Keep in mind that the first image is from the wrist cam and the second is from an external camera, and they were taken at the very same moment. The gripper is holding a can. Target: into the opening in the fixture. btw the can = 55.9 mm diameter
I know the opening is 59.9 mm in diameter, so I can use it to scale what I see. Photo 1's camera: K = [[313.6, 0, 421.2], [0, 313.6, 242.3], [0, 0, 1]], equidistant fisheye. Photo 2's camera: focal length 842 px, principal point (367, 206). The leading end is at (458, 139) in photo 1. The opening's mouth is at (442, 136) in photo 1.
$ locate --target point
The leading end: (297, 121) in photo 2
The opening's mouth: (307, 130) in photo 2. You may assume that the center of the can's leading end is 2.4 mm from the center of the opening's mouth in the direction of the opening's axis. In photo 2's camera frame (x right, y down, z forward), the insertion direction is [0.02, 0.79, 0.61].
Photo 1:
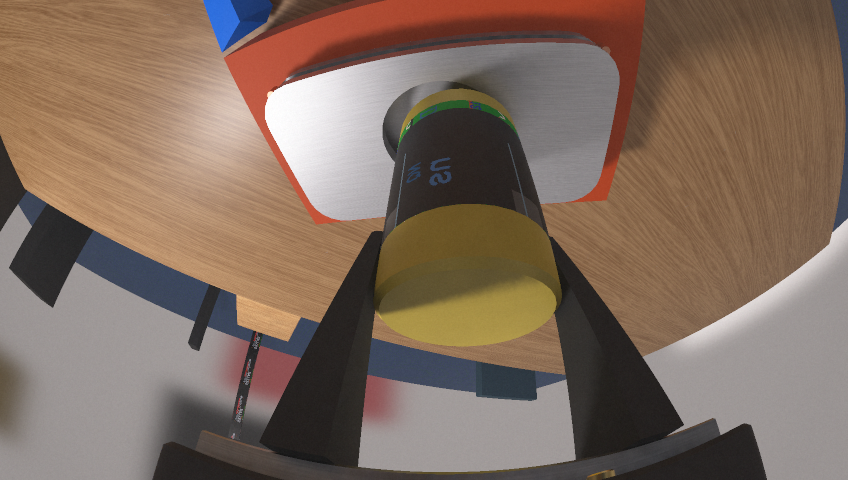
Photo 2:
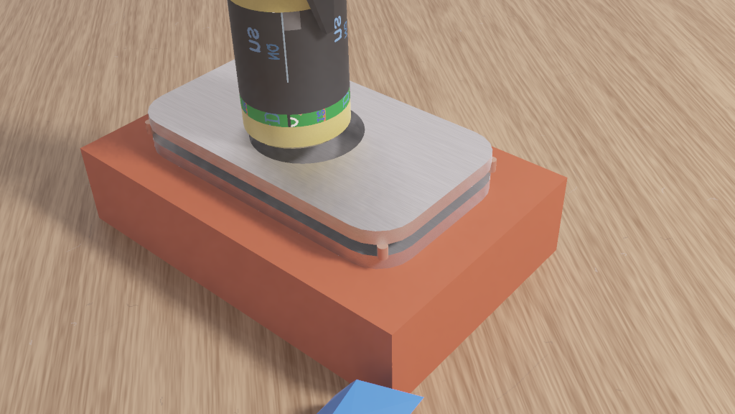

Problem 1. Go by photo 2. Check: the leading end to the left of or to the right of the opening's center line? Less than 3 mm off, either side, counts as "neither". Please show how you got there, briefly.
Leading end at (297, 121), opening at (307, 130)
Gap along the axis ≈ 2.4 mm
Pushed straight in, it lands at (297, 125)
Its miss has a component of 8.8 px to the left
Scale that way ≈ 1.93 px/mm
Offset = 8.8 / 1.93 = 4.6 mm
So: Left

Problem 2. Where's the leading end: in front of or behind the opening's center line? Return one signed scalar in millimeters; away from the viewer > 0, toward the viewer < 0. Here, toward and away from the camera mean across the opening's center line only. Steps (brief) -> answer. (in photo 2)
Photo 2: leading end at (297, 121), opening at (307, 130)
Photo 1: leading end at (458, 139), opening at (442, 136)
Let g be the gap along the axis, d the offset away from photo 2's camera, and s the offset to the right in photo 2
s ≈ -4.6 mm
In photo 2 it looks 5.3 mm out along the axis: 0.85 g + 0.53 d = 5.3
In photo 1 it looks 7.7 mm across the axis (right is positive): 0.81 d - 0.58 s = 7.7
Solving: g = 2.4 mm, d = 6.2 mm
So: 6.2
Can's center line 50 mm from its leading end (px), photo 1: (463, 213)
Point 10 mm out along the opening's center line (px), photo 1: (442, 147)
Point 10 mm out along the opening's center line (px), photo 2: (305, 114)
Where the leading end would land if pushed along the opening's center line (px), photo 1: (458, 136)
